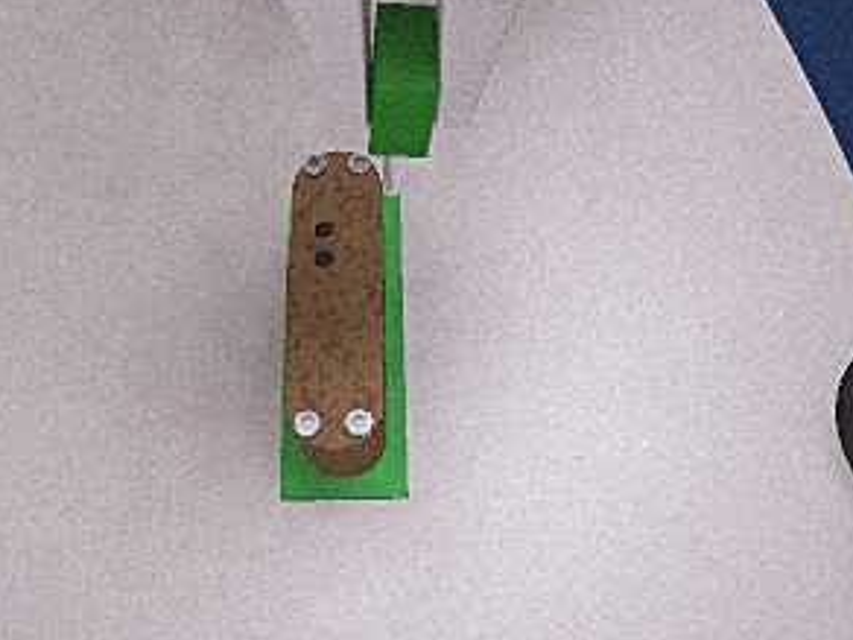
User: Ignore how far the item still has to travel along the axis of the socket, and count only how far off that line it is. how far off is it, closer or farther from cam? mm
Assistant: closer, 14.1 mm

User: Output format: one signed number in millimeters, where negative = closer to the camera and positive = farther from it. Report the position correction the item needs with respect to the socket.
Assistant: 14.1

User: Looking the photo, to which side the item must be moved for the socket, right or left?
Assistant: Left

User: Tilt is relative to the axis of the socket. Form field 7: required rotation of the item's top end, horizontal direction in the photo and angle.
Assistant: Left, 5°

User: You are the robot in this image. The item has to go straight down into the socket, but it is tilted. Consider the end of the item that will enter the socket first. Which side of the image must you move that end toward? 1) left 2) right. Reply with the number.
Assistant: 2

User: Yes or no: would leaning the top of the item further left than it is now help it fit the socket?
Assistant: yes
